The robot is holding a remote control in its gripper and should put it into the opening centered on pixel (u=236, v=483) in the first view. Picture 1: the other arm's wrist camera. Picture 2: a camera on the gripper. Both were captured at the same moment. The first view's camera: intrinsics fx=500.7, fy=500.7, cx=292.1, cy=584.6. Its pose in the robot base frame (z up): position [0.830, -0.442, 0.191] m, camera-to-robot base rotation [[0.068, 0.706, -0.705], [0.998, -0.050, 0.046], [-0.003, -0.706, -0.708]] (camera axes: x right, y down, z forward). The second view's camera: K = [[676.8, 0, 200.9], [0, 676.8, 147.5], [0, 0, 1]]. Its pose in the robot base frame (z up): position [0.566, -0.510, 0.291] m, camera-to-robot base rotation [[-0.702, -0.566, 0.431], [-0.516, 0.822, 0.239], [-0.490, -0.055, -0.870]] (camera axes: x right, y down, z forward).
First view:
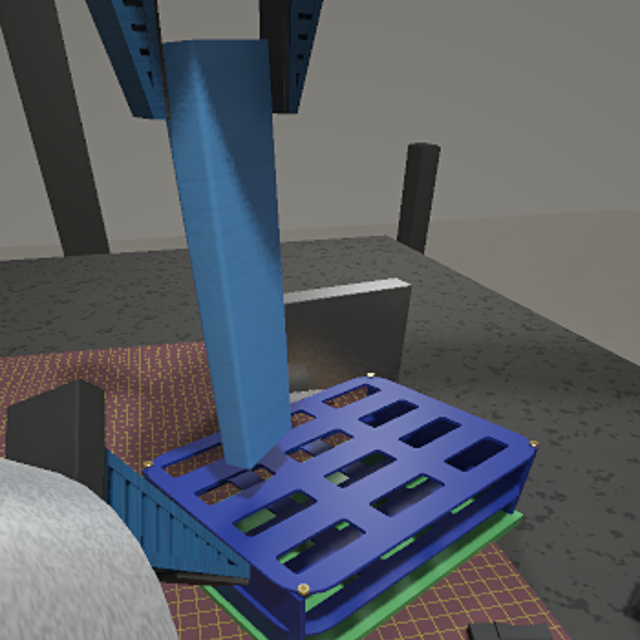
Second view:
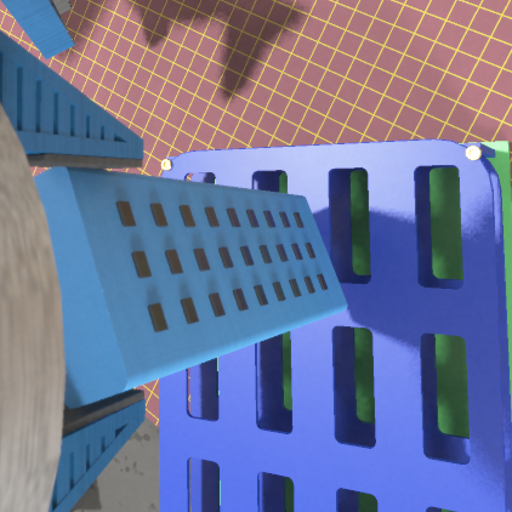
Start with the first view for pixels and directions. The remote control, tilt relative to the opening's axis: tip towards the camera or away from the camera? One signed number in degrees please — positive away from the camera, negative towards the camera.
+1
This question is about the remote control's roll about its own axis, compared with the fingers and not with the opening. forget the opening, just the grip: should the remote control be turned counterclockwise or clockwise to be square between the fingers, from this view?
clockwise
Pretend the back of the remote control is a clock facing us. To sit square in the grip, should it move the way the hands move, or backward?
It should move the way the hands move, 22°.
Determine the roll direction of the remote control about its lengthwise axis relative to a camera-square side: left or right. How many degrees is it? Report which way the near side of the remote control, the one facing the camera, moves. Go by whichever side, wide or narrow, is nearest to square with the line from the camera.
33° left
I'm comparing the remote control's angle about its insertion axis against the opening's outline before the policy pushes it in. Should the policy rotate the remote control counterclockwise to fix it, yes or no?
No.
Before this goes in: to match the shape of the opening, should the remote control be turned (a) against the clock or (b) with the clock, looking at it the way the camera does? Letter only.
b
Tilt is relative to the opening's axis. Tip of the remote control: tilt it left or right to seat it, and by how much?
Left by 3°
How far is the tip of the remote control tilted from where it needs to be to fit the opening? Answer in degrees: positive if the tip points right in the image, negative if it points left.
+3°
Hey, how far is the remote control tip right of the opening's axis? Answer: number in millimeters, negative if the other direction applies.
+13
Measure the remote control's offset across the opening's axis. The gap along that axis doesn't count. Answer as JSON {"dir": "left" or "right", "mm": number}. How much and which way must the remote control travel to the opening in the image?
{"dir": "left", "mm": 13}
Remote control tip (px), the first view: [259, 443]
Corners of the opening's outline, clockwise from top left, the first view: [192, 492], [259, 462], [277, 474], [209, 506]
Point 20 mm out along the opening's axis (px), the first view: [232, 446]
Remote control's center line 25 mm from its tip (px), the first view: [253, 391]
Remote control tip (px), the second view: [307, 257]
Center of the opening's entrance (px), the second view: [349, 225]
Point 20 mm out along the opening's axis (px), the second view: [331, 228]
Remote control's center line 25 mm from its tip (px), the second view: [280, 260]
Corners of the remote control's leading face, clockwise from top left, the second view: [268, 208], [304, 193], [349, 308], [311, 322]
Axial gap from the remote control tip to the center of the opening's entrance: 21 mm
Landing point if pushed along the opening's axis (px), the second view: [328, 252]
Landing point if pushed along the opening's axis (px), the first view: [261, 482]
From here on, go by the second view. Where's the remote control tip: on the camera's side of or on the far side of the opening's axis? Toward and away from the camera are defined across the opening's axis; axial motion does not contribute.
Far side
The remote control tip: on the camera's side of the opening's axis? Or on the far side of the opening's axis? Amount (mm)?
10 mm to the far side
